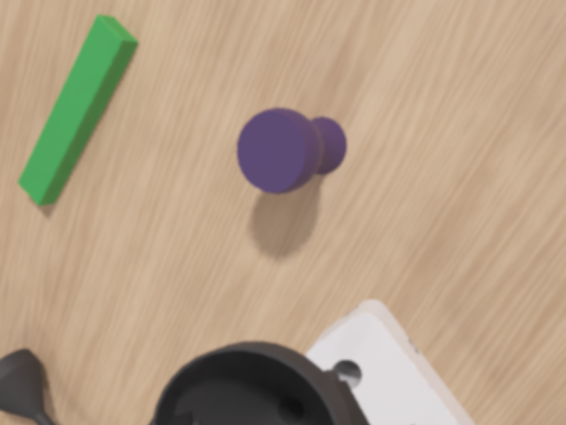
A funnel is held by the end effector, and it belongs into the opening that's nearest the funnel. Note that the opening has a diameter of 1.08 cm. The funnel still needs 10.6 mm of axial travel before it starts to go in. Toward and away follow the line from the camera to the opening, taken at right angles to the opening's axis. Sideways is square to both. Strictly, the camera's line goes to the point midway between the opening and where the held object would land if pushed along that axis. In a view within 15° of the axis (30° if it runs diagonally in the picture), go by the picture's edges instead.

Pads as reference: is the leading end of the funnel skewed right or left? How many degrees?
Right, 18°
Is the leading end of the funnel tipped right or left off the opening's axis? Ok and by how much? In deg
Right, 7°
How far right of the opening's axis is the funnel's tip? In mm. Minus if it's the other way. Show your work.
Leading end at (329, 379), opening at (346, 374)
Gap along the axis ≈ 10.6 mm
Pushed straight in, it lands at (333, 372)
Its miss has a component of 12.8 px left
Scale that way ≈ 3.01 px/mm
Offset = 12.8 / 3.01 = 4.3 mm
Final answer: -4.3
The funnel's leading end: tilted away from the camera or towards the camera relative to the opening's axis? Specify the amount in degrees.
Away, 1°
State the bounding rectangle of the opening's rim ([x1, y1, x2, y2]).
[330, 359, 362, 390]
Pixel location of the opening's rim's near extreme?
(353, 360)
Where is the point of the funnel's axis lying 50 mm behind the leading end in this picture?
(283, 416)
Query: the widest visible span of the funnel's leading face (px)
22 px
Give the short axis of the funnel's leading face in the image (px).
21 px
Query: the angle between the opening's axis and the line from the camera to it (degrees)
15°
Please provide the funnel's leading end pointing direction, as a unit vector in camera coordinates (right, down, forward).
[0.31, -0.19, 0.93]
